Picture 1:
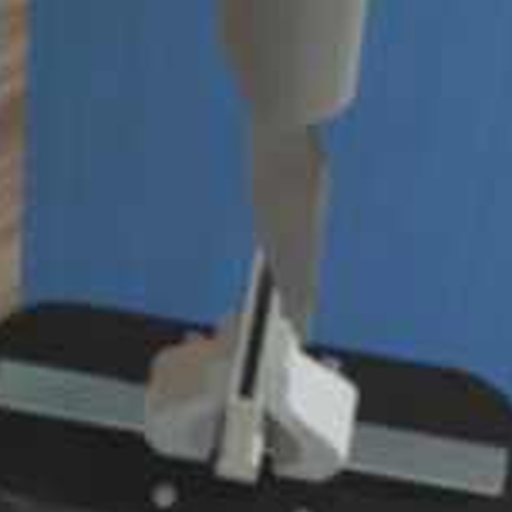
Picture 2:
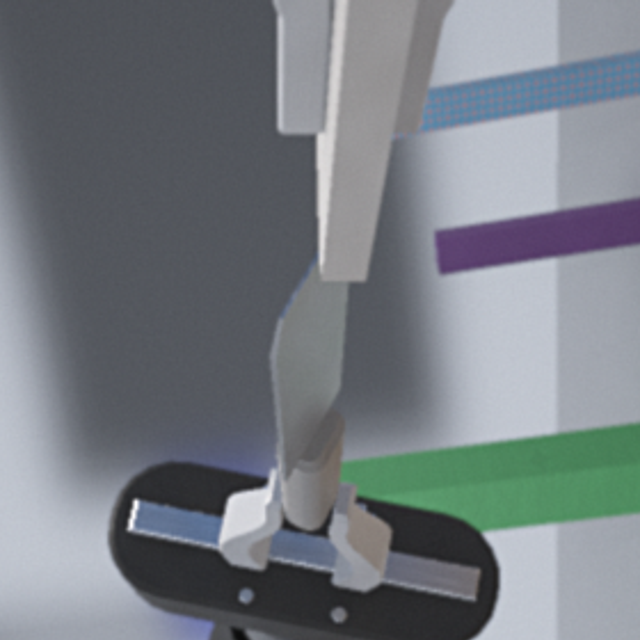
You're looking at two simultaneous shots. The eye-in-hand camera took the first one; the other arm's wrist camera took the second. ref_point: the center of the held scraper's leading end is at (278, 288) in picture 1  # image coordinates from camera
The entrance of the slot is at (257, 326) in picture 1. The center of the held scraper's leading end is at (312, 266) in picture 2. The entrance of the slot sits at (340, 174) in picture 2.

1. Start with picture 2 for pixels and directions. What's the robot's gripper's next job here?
Tilt the held scraper's tail end 2° left, pivoting on its tip. Twist it 29° clockwise, as seen from its tail end. Move the held scraper 3 mm right. Then guide it straight in.
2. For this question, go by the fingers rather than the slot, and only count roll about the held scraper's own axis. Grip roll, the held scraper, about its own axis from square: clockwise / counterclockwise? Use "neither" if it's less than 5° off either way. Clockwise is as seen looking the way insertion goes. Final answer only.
counterclockwise
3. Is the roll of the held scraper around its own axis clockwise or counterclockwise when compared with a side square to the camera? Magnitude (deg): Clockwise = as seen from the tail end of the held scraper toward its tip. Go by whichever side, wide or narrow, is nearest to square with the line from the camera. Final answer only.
28° counterclockwise
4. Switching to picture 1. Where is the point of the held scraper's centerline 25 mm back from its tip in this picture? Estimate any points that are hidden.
(280, 231)
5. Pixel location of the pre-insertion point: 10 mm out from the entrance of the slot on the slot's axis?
(259, 309)
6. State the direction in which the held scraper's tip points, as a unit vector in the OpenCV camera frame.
[0.03, 0.24, 0.97]
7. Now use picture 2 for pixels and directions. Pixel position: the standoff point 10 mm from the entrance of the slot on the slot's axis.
(335, 218)
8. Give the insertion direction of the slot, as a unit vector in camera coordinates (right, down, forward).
[0.01, -0.23, -0.97]
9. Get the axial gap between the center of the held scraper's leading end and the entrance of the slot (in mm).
23
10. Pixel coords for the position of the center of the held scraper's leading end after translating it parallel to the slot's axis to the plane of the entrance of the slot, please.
(318, 174)
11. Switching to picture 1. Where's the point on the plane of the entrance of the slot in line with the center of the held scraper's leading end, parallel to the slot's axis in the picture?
(272, 329)
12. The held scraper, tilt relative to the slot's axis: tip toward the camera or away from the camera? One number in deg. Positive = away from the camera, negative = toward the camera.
0
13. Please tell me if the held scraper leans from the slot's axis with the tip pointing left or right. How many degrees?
2° right
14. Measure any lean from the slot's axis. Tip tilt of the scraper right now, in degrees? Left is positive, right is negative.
-2°
